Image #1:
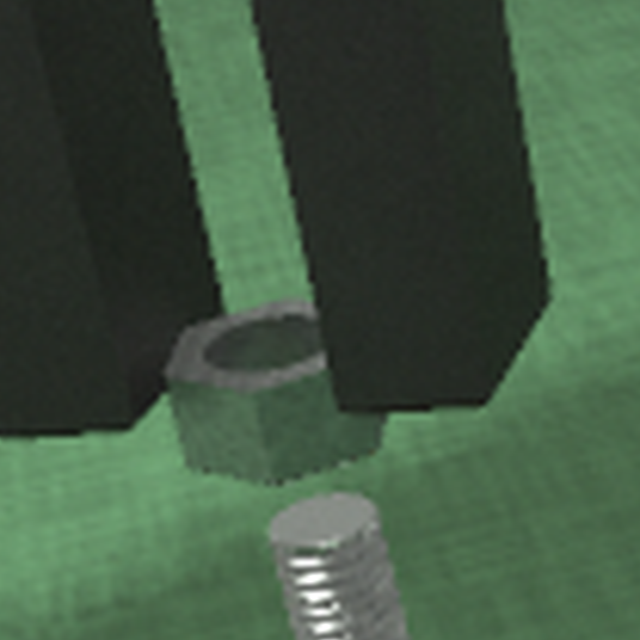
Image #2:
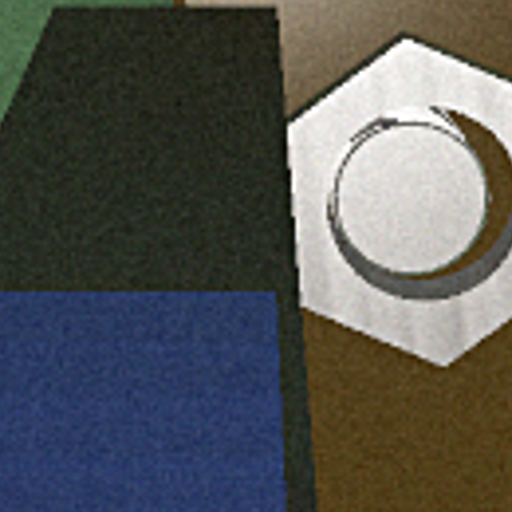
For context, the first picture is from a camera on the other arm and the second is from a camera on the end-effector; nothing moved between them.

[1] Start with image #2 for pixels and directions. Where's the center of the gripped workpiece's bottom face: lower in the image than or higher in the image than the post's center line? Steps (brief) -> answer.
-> Leading end at (421, 186), post at (411, 199)
Gap along the axis ≈ 8.7 mm
Pushed straight on, it lands at (412, 170)
Its miss has a component of 28.2 px up in the image
Scale that way ≈ 16.16 px/mm
Offset = 28.2 / 16.16 = 1.7 mm
So: Higher
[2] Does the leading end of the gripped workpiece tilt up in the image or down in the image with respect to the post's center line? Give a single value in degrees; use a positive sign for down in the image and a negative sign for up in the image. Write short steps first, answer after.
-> Leading end at (421, 186)
10 mm back along its center line: (425, 206)
If it were straight, that would be at (431, 207)
The difference has a component of 0.2 px up in the image
At about 18.01 px/mm, that's 0.2 / 18.01 = 0.0 mm
Its tail end leans asin(0.0 / 10) = 0° that way
So: 0
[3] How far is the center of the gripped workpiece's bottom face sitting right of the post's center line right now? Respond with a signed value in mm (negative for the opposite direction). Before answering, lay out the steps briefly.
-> Leading end at (421, 186), post at (411, 199)
Gap along the axis ≈ 8.7 mm
Pushed straight on, it lands at (412, 170)
Its miss has a component of 1.3 px right
Scale that way ≈ 16.25 px/mm
Offset = 1.3 / 16.25 = 0.1 mm
So: 0.1
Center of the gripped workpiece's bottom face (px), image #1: (291, 436)
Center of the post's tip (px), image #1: (321, 518)
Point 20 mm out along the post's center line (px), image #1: (265, 302)
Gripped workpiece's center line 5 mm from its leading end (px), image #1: (279, 382)
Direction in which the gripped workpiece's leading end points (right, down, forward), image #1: [0.10, 0.82, 0.56]
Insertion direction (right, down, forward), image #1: [0.13, 0.82, 0.56]
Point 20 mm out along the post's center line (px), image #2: (431, 241)
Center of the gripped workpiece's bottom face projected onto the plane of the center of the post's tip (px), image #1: (315, 528)
